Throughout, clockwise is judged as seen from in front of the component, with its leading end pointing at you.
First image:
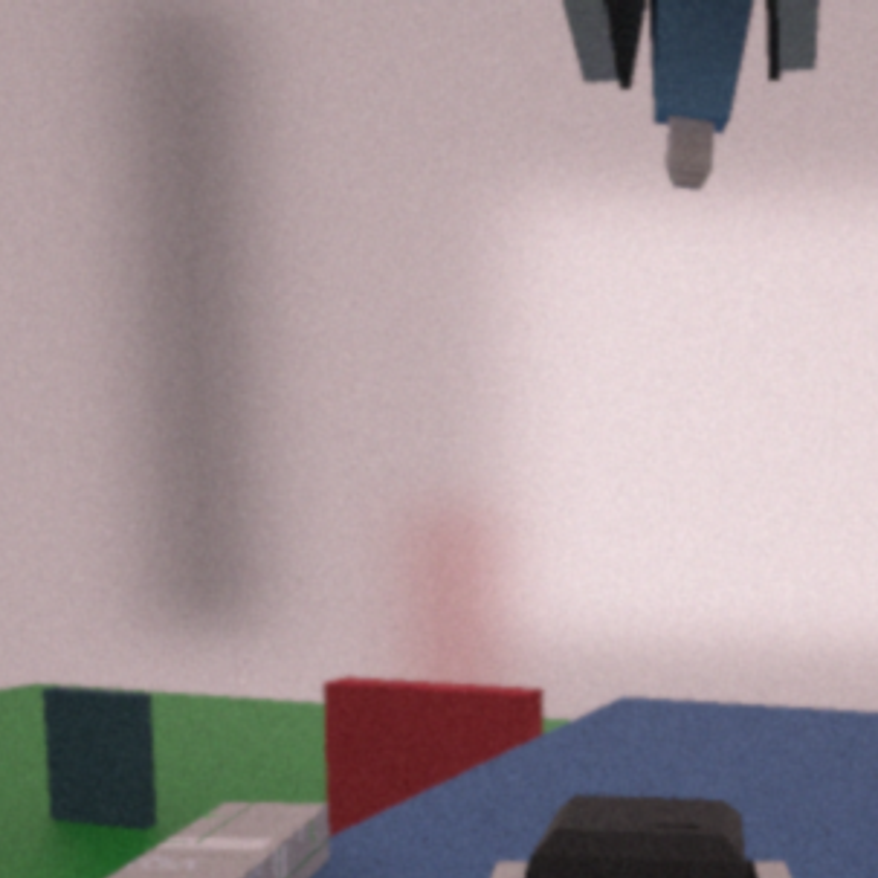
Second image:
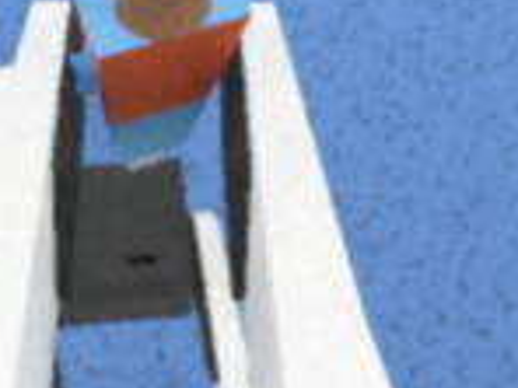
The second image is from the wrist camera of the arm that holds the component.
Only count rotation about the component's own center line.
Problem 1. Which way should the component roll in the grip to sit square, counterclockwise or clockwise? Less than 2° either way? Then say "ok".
counterclockwise
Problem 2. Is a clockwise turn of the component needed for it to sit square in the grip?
no
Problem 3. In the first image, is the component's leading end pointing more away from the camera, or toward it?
toward
